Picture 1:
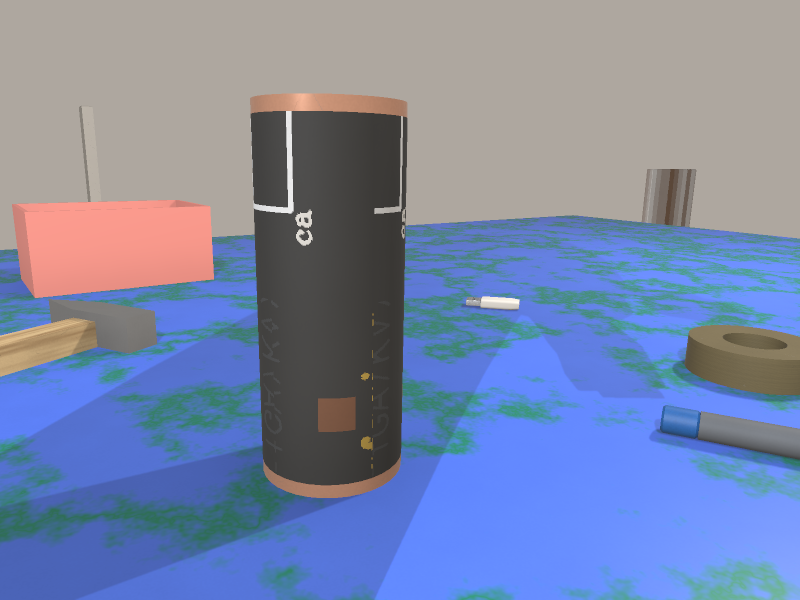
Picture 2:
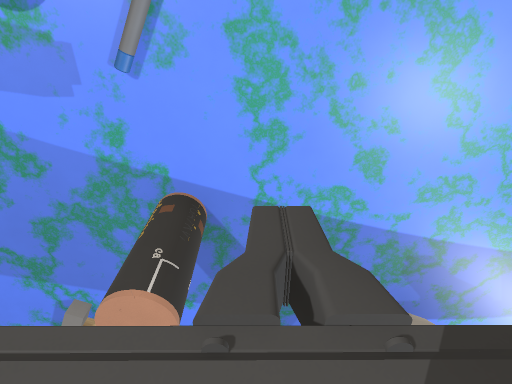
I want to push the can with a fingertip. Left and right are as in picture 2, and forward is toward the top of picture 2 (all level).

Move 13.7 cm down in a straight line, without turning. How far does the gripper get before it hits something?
All the way
